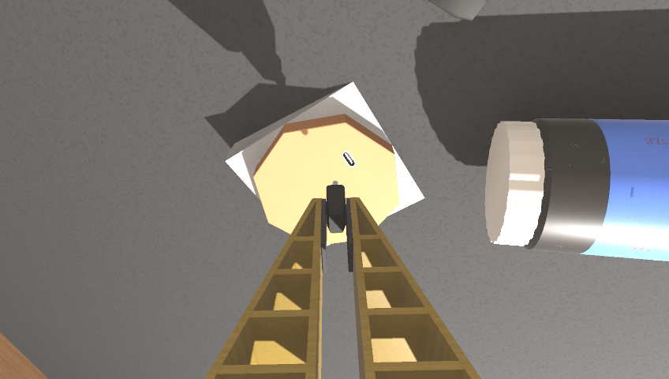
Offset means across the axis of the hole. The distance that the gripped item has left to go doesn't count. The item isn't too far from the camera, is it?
Yes, it is.

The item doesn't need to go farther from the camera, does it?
No, it doesn't.

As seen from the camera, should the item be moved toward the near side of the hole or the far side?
near

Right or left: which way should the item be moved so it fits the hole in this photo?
right

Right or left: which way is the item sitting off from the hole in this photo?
left

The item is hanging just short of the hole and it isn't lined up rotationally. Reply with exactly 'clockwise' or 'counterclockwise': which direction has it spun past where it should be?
clockwise
